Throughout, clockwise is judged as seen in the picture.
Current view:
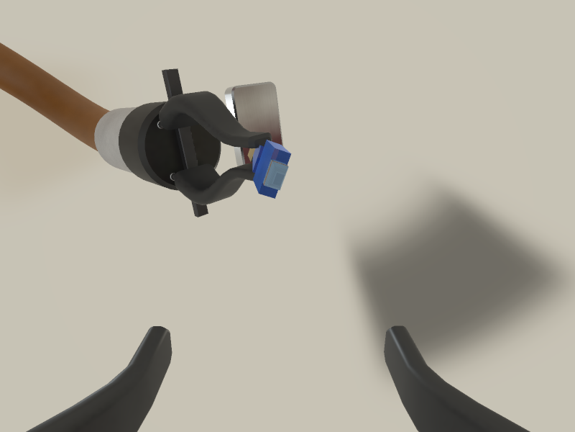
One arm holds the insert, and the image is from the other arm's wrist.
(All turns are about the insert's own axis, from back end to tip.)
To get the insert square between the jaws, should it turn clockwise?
No
